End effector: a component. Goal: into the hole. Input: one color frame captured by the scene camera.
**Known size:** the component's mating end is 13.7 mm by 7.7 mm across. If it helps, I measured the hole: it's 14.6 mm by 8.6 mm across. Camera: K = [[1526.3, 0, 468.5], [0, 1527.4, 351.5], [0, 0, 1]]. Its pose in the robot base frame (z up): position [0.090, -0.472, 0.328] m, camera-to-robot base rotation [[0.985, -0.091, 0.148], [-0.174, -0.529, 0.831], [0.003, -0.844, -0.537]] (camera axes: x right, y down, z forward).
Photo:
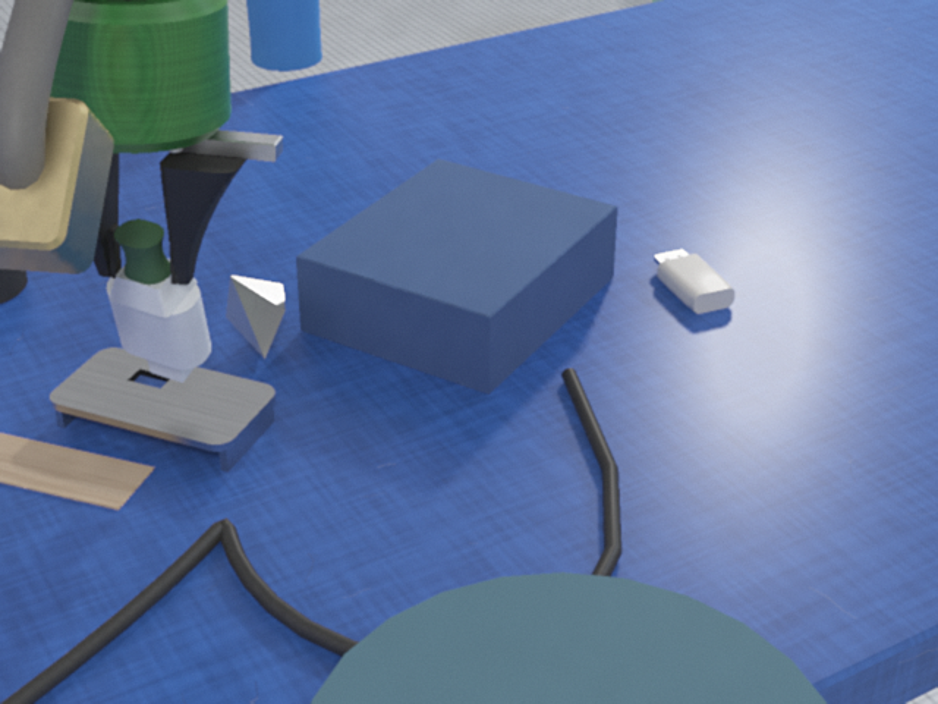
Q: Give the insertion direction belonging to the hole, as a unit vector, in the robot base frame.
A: [0.00, 0.00, -1.00]
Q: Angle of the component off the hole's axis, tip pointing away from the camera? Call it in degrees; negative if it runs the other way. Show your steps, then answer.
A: Tip at (172, 370)
50 mm back along its center line: (148, 269)
If it were straight, that would be at (157, 248)
The difference has a component of 16.0 px toward the camera
At about 1.41 px/mm, that's 16.0 / 1.41 = 11.3 mm
Its top leans asin(11.3 / 50) = 13° that way, so its tip points away from the camera
So: 13
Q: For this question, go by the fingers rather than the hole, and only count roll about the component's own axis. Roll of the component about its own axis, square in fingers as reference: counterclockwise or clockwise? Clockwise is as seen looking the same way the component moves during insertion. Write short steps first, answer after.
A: Across its tip, its midline runs from (157, 365) to (188, 376)
Square in the fingers, that would run from (155, 369) to (190, 372)
So it's rolled about 15° clockwise
So: Clockwise
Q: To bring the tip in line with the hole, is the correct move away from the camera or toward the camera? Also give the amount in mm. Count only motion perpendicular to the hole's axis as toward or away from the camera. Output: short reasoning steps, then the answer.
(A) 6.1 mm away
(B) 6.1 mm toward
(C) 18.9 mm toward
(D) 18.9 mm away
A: Tip at (172, 370), hole at (150, 378)
Gap along the axis ≈ 14.2 mm
Pushed straight in, it lands at (176, 403)
Its miss has a component of 28.1 px toward the camera
Scale that way ≈ 1.49 px/mm
Offset = 28.1 / 1.49 = 18.9 mm
So: D
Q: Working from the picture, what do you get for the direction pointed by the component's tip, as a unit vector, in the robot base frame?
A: [0.07, 0.23, -0.97]
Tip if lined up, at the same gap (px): (145, 346)
